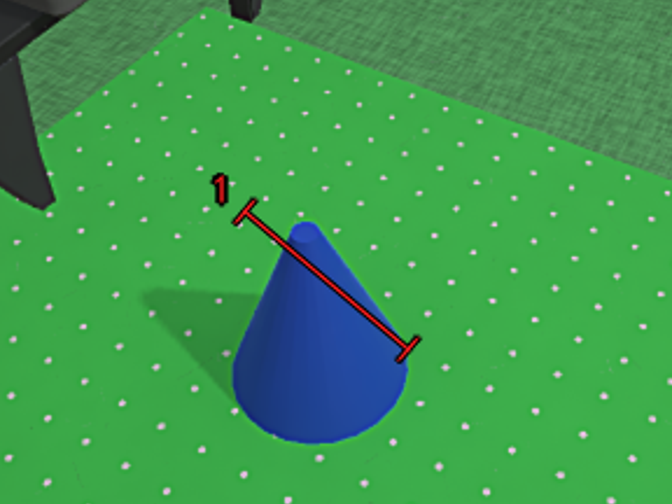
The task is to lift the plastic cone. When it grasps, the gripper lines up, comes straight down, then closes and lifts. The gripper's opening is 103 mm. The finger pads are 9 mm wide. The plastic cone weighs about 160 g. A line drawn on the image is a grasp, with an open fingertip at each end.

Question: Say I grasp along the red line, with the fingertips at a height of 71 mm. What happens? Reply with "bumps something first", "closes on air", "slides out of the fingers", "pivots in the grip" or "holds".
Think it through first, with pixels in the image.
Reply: Open fingertips: (244, 211) and (408, 349)
Way in: clear.
The fingers overlap it by 20 mm from their tips.
Width at the pads: 26 mm
Once gripped, the pads press on it about 20° from head-on.
Weight: about 160 g
Center of mass: (316, 331), 0 mm horizontally from the middle of where it's gripped
The pads can hold that.
Answer: holds
